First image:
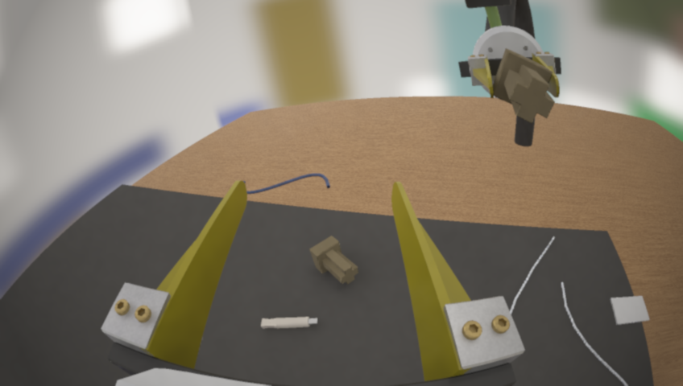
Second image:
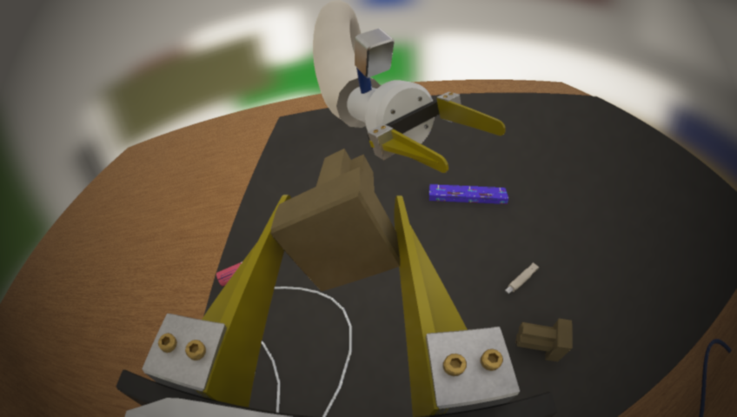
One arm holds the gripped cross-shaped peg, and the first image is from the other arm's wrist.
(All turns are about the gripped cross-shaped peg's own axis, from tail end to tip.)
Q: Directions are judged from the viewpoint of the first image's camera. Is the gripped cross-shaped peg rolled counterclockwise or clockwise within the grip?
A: clockwise
